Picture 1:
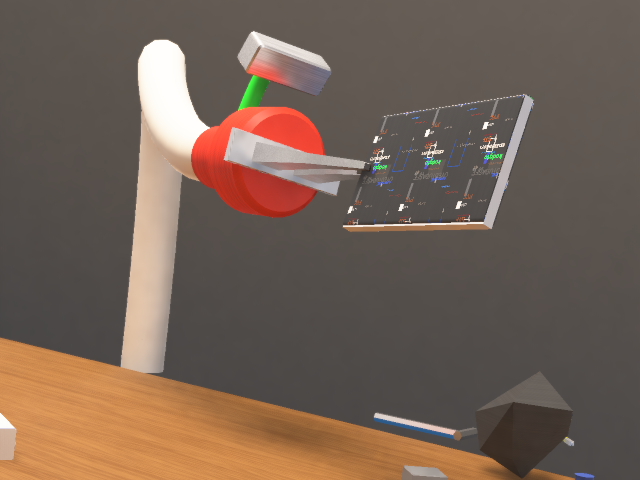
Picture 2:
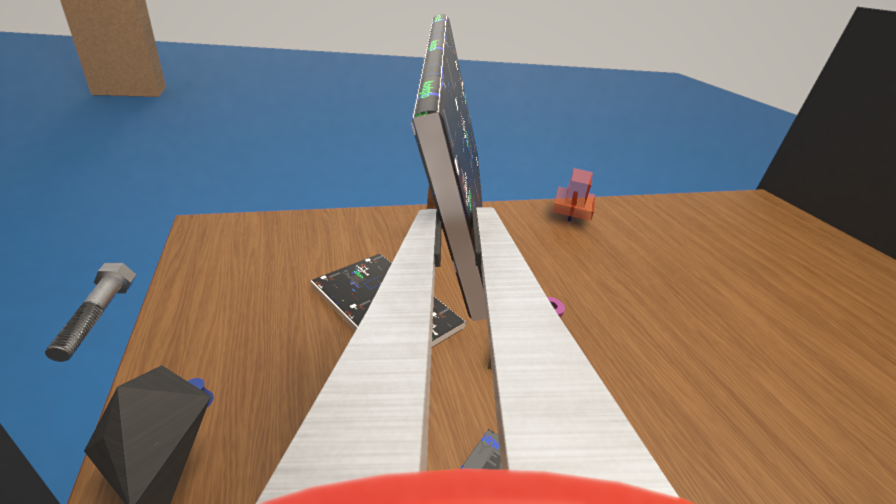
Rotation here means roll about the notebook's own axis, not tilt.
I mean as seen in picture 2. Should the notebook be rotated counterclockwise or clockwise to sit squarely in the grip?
clockwise
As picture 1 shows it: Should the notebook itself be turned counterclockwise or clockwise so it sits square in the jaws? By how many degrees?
counterclockwise, 11°
